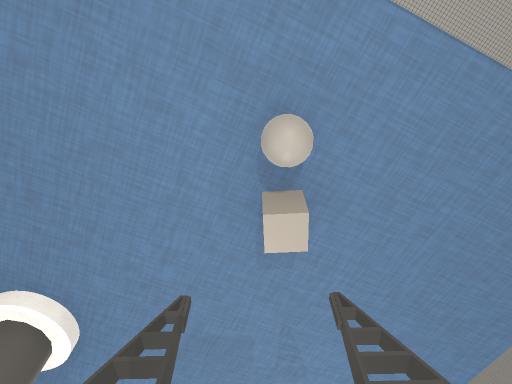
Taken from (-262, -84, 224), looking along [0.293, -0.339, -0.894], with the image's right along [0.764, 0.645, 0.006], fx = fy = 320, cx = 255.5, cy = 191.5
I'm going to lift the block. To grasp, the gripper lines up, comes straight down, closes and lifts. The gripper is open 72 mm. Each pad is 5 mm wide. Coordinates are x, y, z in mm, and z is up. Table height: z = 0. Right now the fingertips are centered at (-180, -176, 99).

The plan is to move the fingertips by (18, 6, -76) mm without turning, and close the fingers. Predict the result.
It's held firmly, and lifts cleanly.

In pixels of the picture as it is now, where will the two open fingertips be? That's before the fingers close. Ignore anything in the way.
(233, 229) and (330, 227)
